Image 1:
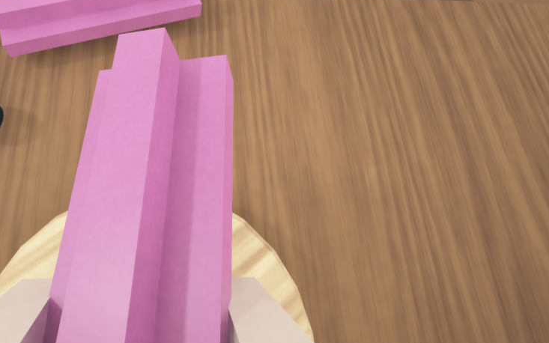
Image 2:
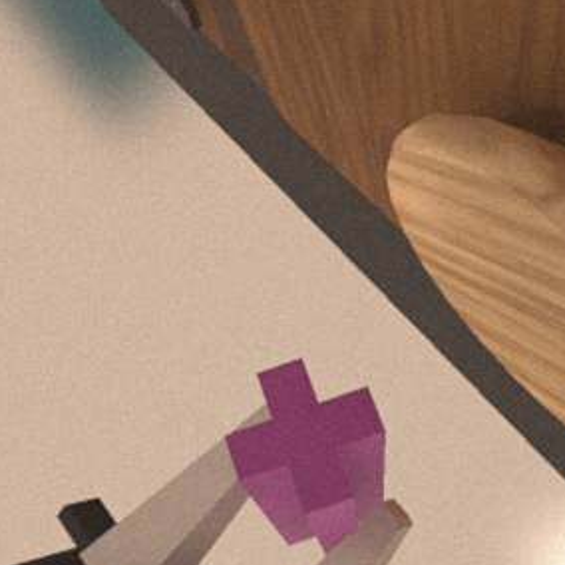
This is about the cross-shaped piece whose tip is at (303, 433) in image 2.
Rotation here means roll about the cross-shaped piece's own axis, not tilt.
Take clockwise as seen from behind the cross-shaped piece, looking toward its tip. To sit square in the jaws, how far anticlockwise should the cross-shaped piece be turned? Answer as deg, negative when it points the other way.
-20.0
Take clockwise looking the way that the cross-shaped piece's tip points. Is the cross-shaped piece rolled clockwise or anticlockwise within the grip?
Anticlockwise
